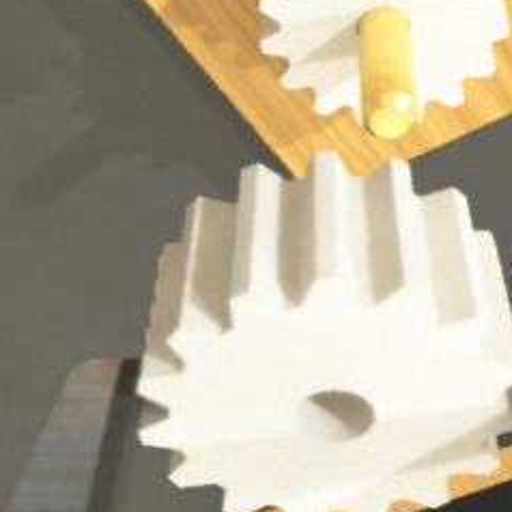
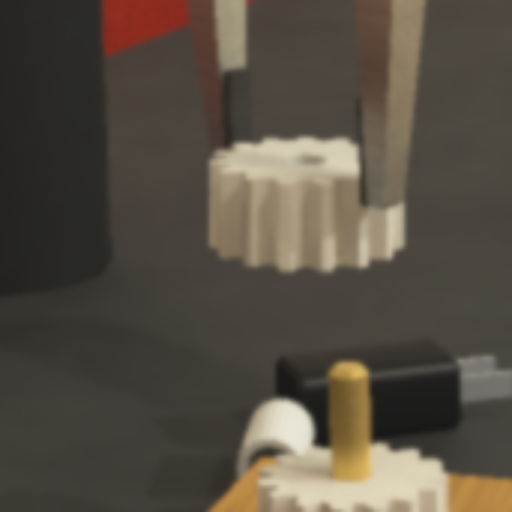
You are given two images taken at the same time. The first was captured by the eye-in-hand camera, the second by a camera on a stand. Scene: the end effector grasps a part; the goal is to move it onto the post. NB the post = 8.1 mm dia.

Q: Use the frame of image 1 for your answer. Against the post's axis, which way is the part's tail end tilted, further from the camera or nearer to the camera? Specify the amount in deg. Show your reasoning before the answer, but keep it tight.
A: Leading end at [329, 281]
10 mm back along its center line: [331, 353]
If it were straight, that would be at [328, 354]
The difference has a component of 0.7 px nearer to the camera
At about 6.13 px/mm, that's 0.7 / 6.13 = 0.1 mm
Its tail end leans asin(0.1 / 10) = 1° that way, so its leading end points further from the camera
So: 1 degree nearer
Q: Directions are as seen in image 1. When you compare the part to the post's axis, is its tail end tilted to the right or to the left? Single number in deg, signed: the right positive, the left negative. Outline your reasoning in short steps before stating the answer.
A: Leading end at [329, 281]
10 mm back along its center line: [331, 353]
If it were straight, that would be at [328, 354]
The difference has a component of 3.1 px to the right
At about 9.36 px/mm, that's 3.1 / 9.36 = 0.3 mm
Its tail end leans asin(0.3 / 10) = 2° that way, so its leading end points to the left
So: +2
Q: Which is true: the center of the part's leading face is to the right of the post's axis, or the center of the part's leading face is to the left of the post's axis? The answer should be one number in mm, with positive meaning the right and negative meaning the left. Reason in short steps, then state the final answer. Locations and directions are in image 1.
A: Leading end at [329, 281], post at [390, 123]
Gap along the axis ≈ 24.6 mm
Pushed straight on, it lands at [331, 142]
Its miss has a component of 59.2 px to the left
Scale that way ≈ 7.33 px/mm
Offset = 59.2 / 7.33 = 8.1 mm
So: -8.1
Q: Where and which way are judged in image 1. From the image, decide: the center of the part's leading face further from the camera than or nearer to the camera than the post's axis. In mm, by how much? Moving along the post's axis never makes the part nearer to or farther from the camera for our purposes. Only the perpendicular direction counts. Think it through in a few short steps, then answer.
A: Image 1: leading end at [329, 281], post at [390, 123]
Image 2: leading end at [305, 244], post at [348, 365]
Let g be the gap along the axis, d the offset away from image 1's camera, and s the offset to the right in image 1
s ≈ -8.1 mm
In image 1 it looks 17.7 mm out along the axis: 0.63 g + 0.77 d + 0.04 s = 17.7
In image 2 it looks 24.6 mm out along the axis: 0.95 g - 0.21 d - 0.22 s = 24.6
Solving: g = 24.7 mm, d = 3.2 mm
So: 3.2 mm further
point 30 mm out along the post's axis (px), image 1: [401, 298]
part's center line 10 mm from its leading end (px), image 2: [305, 196]
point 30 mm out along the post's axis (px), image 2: [343, 222]
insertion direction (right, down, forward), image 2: [0.04, 0.99, 0.14]
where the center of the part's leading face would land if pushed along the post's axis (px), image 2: [309, 360]
